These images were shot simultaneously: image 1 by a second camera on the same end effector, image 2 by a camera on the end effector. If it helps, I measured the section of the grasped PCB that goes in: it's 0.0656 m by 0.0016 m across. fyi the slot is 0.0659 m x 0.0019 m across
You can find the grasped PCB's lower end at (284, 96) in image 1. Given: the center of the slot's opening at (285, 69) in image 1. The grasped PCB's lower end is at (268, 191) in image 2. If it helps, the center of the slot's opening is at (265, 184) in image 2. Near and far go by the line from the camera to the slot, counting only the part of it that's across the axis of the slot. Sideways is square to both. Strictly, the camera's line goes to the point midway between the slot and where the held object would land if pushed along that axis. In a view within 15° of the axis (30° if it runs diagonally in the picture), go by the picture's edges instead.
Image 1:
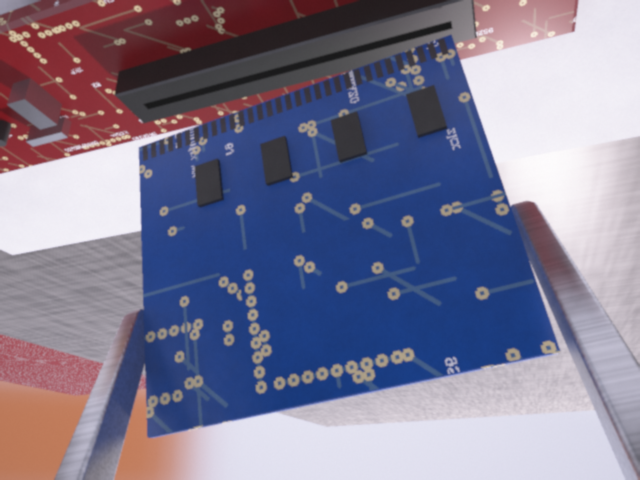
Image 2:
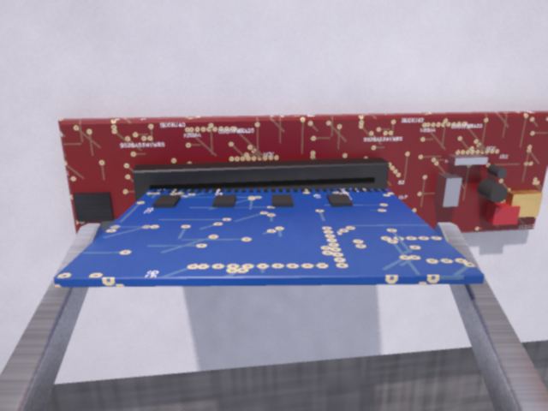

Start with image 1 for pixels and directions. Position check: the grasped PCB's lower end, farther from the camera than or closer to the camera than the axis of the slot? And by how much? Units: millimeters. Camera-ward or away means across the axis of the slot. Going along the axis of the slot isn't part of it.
0.1 mm closer
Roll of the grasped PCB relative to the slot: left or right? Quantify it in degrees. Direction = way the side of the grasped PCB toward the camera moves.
0°
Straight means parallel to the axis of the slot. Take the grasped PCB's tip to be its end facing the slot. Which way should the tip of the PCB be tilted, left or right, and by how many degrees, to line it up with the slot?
Right, 8 degrees
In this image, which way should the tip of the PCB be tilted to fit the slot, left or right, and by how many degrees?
Right, 8 degrees
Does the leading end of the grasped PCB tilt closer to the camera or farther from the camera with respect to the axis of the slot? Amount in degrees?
2° closer
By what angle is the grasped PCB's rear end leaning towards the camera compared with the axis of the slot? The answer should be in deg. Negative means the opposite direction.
-2
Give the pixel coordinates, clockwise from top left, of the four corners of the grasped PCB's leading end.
(143, 144), (444, 35), (445, 41), (147, 148)
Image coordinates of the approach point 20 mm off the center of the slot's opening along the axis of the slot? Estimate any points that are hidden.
(284, 151)
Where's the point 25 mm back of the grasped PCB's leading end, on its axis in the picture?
(303, 209)
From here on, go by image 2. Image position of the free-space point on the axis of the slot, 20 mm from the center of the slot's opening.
(275, 208)
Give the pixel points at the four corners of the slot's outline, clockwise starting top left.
(152, 185), (372, 177), (371, 183), (153, 191)
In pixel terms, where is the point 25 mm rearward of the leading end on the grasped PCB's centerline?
(269, 218)
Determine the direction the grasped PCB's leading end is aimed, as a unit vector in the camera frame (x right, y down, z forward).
[-0.01, -0.27, 0.96]
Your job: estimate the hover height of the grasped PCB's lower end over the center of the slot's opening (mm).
7.0
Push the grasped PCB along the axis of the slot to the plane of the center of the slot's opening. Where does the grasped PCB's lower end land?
(265, 184)
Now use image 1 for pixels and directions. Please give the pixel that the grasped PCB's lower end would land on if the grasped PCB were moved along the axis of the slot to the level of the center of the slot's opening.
(284, 69)
